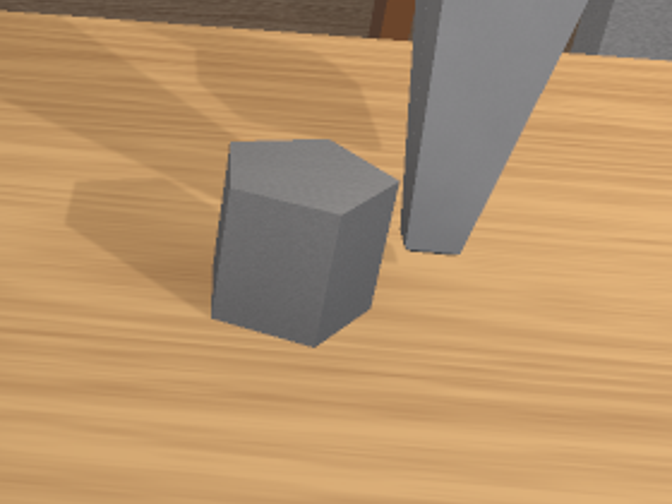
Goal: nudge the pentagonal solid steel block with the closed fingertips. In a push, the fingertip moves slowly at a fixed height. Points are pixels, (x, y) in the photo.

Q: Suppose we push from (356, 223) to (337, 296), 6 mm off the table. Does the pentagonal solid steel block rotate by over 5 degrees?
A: Yes.
